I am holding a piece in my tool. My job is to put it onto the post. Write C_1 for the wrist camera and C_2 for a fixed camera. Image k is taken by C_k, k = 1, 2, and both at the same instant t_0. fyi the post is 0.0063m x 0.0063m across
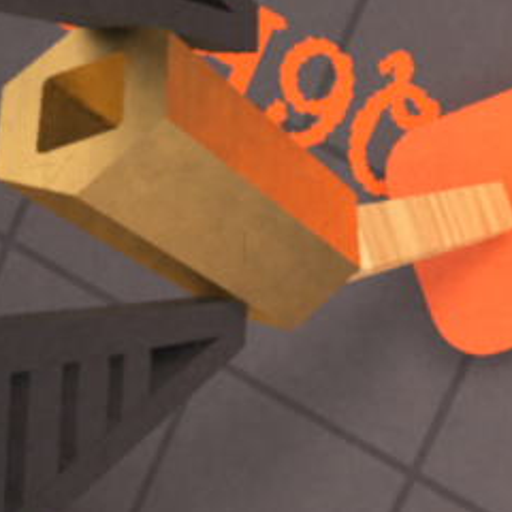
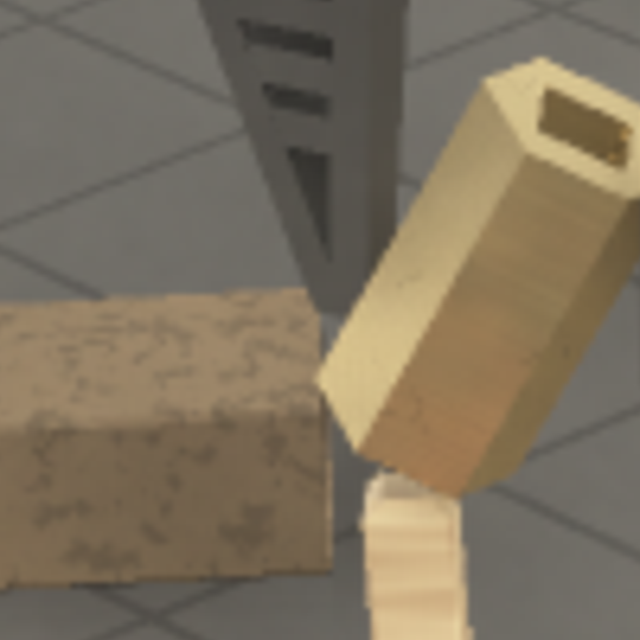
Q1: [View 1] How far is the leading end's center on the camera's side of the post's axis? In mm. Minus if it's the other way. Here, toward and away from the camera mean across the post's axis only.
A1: -1.2
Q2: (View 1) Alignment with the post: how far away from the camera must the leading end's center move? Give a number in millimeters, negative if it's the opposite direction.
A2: -1.2
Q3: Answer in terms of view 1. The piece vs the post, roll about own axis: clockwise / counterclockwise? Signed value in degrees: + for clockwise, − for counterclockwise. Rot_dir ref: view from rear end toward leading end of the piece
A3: 1
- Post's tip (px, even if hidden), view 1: (325, 250)
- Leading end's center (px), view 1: (292, 254)
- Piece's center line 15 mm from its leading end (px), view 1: (189, 179)
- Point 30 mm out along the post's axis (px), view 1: (108, 302)
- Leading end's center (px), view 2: (413, 429)
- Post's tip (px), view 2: (408, 485)
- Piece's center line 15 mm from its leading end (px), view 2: (507, 265)
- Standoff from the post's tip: 3.8 mm
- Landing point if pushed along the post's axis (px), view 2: (417, 478)
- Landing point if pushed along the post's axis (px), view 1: (313, 249)
